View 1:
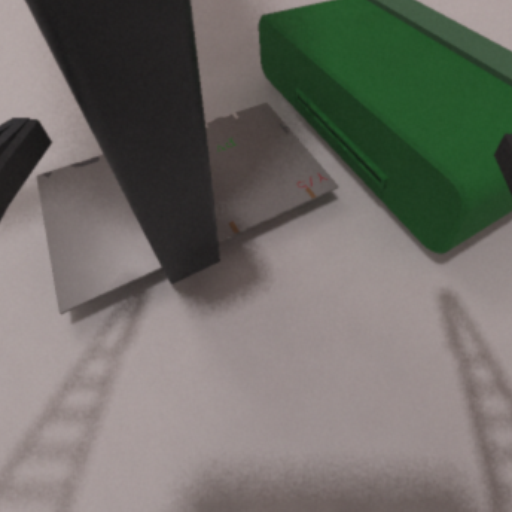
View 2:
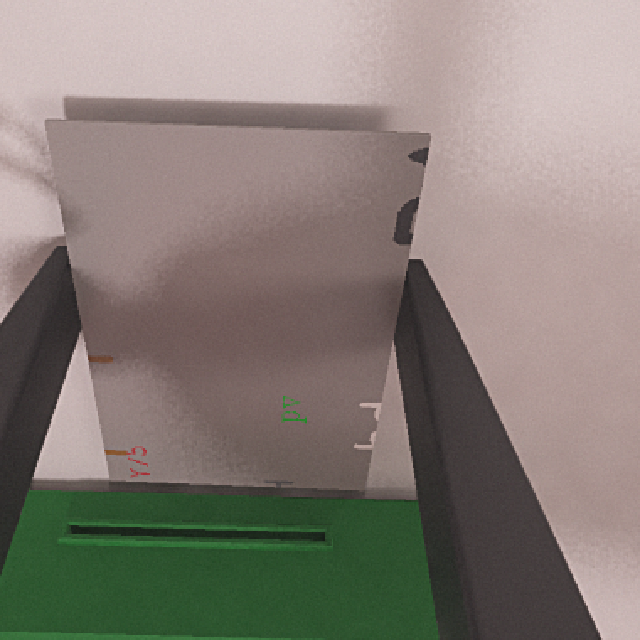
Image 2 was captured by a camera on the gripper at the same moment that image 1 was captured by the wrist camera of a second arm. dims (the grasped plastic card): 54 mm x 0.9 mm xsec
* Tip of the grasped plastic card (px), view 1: [299, 140]
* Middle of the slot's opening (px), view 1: [333, 134]
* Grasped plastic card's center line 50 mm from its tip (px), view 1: [169, 189]
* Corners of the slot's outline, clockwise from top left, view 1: [296, 95], [379, 179], [378, 182], [296, 98]
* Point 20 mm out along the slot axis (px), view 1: [286, 152]
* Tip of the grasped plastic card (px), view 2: [237, 484]
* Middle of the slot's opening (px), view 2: [196, 531]
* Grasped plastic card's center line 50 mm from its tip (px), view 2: [237, 313]
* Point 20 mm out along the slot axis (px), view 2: [193, 477]
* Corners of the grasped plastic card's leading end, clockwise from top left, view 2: [117, 477], [357, 487], [358, 491], [116, 481]
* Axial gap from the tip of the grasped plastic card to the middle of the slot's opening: 10 mm
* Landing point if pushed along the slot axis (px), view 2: [237, 509]
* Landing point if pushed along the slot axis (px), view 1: [320, 132]

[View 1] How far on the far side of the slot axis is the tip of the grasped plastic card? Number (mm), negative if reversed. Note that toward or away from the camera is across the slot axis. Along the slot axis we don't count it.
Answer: +10

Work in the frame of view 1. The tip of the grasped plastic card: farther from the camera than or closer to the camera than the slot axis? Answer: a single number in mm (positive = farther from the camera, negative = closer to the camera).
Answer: +10

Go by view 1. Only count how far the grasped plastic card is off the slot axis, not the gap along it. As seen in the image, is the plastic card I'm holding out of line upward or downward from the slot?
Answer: upward

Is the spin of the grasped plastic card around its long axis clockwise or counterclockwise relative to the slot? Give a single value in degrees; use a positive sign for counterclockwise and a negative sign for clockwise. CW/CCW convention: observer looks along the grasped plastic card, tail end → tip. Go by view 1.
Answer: -1

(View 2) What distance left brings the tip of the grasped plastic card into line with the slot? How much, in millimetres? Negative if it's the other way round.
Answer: +9
